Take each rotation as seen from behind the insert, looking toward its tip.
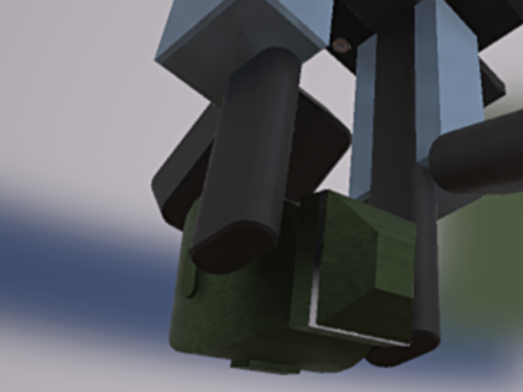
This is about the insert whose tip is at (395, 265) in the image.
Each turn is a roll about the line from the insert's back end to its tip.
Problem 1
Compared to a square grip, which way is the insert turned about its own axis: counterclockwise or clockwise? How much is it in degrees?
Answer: Clockwise, 15°
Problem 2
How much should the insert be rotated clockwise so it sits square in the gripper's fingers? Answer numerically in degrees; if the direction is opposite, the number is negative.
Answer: -15
